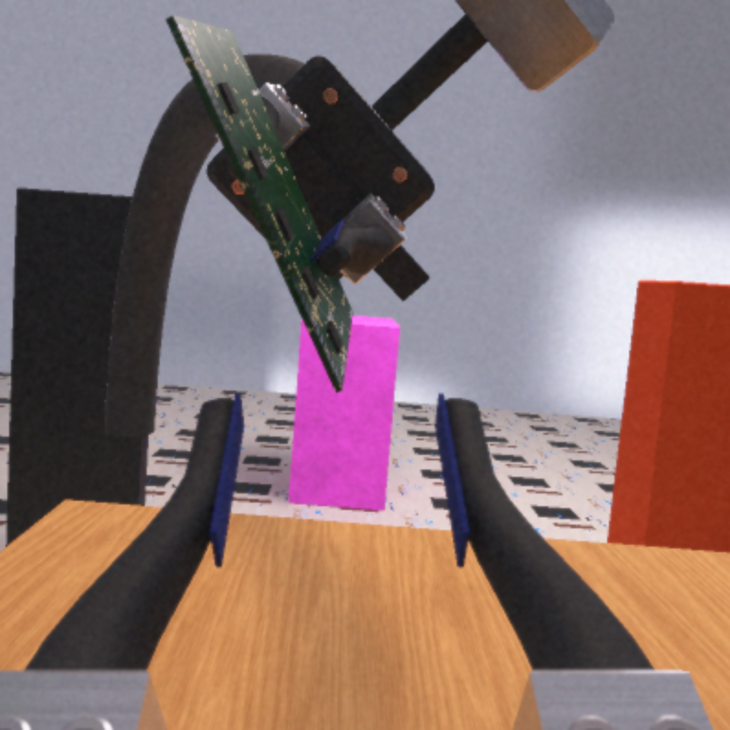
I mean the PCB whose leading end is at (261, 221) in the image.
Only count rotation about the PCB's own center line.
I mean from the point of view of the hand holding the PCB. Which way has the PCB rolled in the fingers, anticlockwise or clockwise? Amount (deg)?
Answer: 21° anticlockwise

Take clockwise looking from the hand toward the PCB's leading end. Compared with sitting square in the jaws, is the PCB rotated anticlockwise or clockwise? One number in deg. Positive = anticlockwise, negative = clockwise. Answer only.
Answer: +21

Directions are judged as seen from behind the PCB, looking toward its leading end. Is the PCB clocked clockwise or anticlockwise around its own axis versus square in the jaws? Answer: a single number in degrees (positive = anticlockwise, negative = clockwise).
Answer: +21

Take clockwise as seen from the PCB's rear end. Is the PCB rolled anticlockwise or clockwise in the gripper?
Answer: Anticlockwise
